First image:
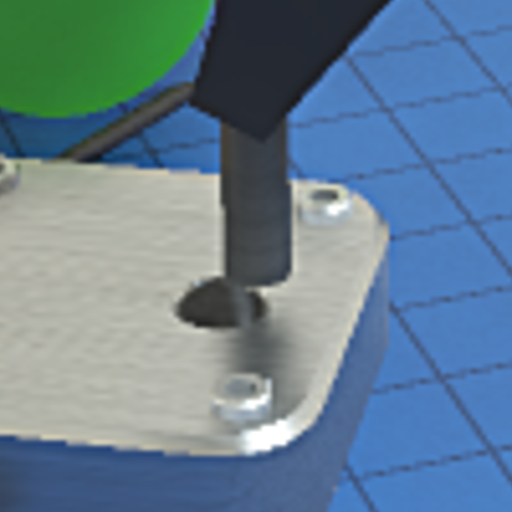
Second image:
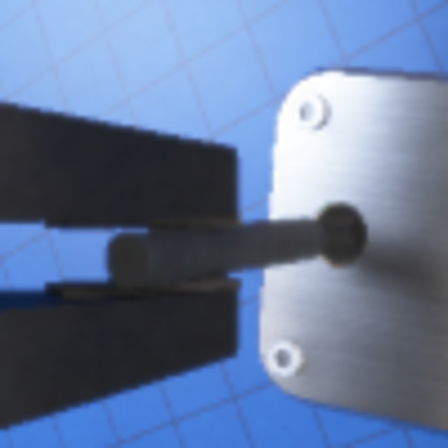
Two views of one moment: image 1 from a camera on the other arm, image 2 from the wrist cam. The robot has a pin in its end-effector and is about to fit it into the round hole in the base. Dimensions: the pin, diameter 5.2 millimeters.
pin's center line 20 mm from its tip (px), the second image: (199, 251)
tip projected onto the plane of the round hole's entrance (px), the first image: (258, 301)
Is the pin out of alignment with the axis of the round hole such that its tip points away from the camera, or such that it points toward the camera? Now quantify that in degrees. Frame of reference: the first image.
1° toward
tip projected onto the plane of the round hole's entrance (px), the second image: (316, 237)
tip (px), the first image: (257, 271)
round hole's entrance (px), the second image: (337, 234)
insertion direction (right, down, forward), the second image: [0.50, 0.04, 0.87]
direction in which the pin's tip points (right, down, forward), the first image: [0.05, 0.81, 0.59]
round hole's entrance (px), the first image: (220, 302)
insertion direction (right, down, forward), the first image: [0.06, 0.79, 0.61]
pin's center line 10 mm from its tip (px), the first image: (255, 151)
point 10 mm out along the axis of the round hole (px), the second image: (292, 238)
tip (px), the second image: (305, 238)
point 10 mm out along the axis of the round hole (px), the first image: (216, 185)
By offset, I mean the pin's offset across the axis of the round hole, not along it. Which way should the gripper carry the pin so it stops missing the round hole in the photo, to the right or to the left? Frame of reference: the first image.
It should carry it to the left.
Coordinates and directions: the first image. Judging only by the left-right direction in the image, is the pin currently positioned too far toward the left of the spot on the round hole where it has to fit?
No
